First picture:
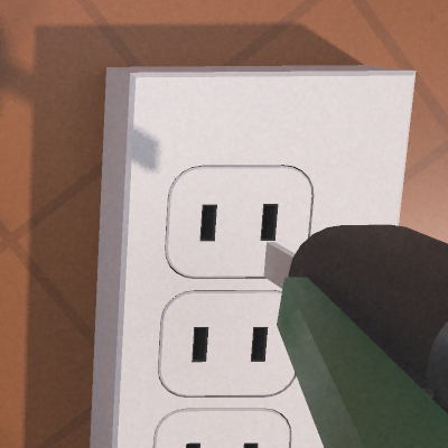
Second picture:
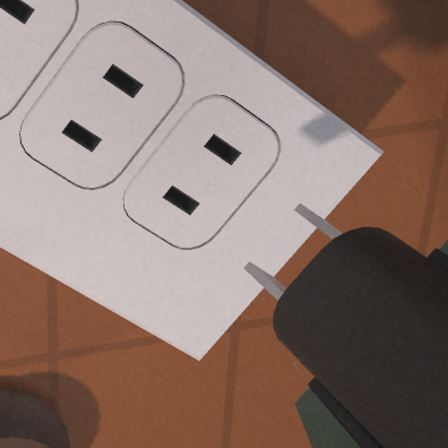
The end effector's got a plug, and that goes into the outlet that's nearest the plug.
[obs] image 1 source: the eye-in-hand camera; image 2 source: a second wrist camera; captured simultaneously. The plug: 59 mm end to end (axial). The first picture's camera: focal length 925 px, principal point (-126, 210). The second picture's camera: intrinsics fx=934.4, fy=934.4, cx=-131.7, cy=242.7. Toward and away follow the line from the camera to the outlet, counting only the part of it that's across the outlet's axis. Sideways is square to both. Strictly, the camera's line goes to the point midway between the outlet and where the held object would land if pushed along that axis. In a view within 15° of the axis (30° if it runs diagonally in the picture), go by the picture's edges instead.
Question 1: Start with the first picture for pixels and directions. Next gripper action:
It's lined up and straight, so push it straight in.
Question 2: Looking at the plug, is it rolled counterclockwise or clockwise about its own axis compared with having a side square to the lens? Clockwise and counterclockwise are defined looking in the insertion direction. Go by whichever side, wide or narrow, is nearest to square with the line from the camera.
Counterclockwise
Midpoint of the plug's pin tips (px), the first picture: (304, 258)
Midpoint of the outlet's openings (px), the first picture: (238, 222)
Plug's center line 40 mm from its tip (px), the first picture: (436, 333)
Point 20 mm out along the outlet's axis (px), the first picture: (278, 246)
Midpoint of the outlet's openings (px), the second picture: (201, 175)
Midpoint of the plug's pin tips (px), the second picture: (282, 243)
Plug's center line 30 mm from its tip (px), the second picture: (392, 335)
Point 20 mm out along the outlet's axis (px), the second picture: (250, 216)
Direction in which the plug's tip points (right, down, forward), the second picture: [-0.13, -0.44, 0.89]
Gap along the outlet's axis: 31 mm
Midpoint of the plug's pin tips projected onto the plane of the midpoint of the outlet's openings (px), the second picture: (203, 176)
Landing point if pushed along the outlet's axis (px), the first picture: (239, 220)
